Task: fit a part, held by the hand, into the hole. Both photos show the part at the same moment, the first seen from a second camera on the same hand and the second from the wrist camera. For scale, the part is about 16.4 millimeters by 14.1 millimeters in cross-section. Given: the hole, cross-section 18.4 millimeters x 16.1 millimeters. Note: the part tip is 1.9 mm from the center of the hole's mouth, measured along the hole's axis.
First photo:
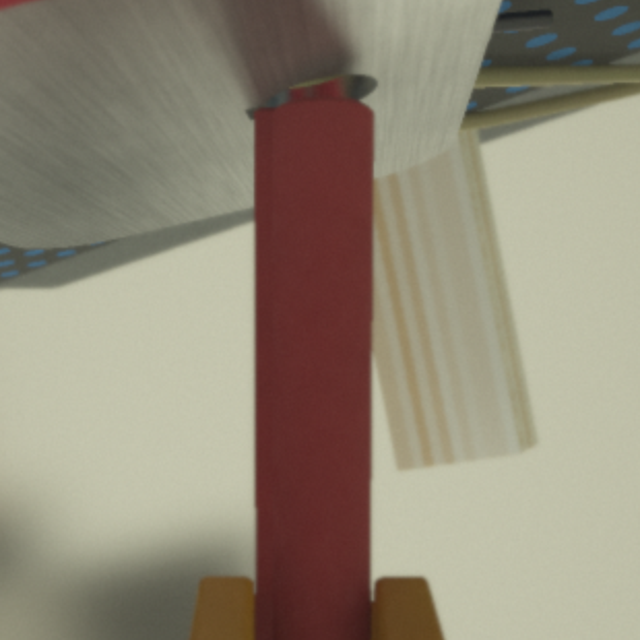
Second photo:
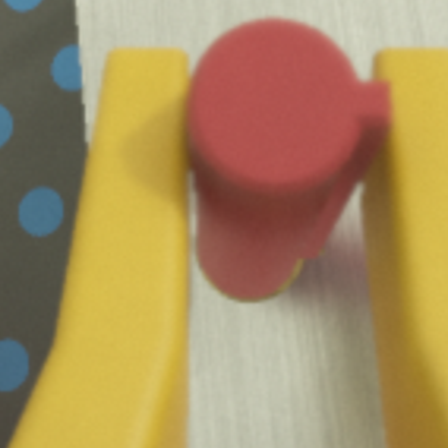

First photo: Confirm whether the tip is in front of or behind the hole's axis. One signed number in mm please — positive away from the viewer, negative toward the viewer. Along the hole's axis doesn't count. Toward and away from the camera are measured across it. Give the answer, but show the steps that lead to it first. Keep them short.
Tip at (322, 110), hole at (320, 97)
Gap along the axis ≈ 1.9 mm
Pushed straight in, it lands at (319, 96)
Its miss has a component of 1.3 px toward the viewer
Scale that way ≈ 2.19 px/mm
Offset = 1.3 / 2.19 = 0.6 mm
Answer: -0.6

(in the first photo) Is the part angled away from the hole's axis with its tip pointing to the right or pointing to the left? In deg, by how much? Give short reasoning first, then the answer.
Tip at (322, 110)
50 mm back along its center line: (321, 474)
If it were straight, that would be at (394, 467)
The difference has a component of 73.3 px to the left
At about 7.21 px/mm, that's 73.3 / 7.21 = 10.2 mm
Its tail end leans asin(10.2 / 50) = 12° that way, so its tip points to the right
Answer: 12° right

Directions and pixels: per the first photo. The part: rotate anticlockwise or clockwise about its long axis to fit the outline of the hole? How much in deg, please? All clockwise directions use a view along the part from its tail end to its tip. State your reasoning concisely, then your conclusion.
Across its tip, its midline runs from (267, 110) to (377, 110)
Matched to the hole, that would run from (268, 111) to (377, 108)
So it's rolled about 7° clockwise
Answer: 7° anticlockwise

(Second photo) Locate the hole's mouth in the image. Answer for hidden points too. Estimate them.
(249, 243)

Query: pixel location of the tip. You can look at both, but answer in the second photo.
(247, 246)

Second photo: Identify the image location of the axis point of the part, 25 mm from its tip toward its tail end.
(252, 221)

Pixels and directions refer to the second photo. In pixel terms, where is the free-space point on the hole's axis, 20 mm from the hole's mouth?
(222, 228)

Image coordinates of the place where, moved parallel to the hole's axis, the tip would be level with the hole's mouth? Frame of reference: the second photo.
(250, 247)
